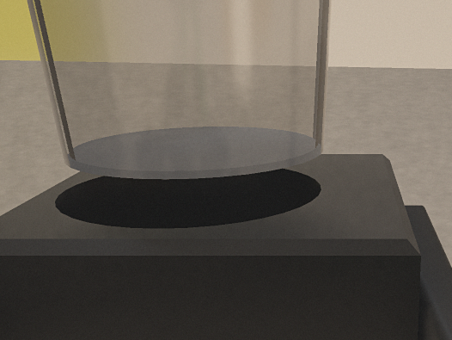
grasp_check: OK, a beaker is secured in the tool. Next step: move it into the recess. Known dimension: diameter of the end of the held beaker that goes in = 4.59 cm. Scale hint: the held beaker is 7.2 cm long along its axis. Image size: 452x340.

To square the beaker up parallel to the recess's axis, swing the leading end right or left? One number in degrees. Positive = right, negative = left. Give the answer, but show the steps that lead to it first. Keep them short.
Leading end at (198,150)
20 mm back along its center line: (189,35)
If it were straight, that would be at (189,35)
The difference has a component of 0.2 px left
At about 5.93 px/mm, that's 0.2 / 5.93 = 0.0 mm
Its rear end leans asin(0.0 / 20) = 0° that way
=> 0
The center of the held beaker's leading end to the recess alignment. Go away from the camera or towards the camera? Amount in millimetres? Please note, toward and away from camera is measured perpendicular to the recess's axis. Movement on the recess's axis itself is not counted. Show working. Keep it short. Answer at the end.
Leading end at (198,150), recess at (193,189)
Gap along the axis ≈ 10.0 mm
Pushed straight in, it lands at (202,203)
Its miss has a component of 14.0 px towards the camera
Scale that way ≈ 1.27 px/mm
Offset = 14.0 / 1.27 = 11.0 mm
=> away, 11.0 mm
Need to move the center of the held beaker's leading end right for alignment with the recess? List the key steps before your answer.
Leading end at (198,150), recess at (193,189)
Gap along the axis ≈ 10.0 mm
Pushed straight in, it lands at (202,203)
Its miss has a component of 8.1 px right
Scale that way ≈ 5.21 px/mm
Offset = 8.1 / 5.21 = 1.6 mm
=> no
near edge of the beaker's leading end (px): (201,178)
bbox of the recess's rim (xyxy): [55, 163, 320, 228]
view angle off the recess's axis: 76 deg
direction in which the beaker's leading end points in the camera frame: [0.00, 0.94, 0.34]
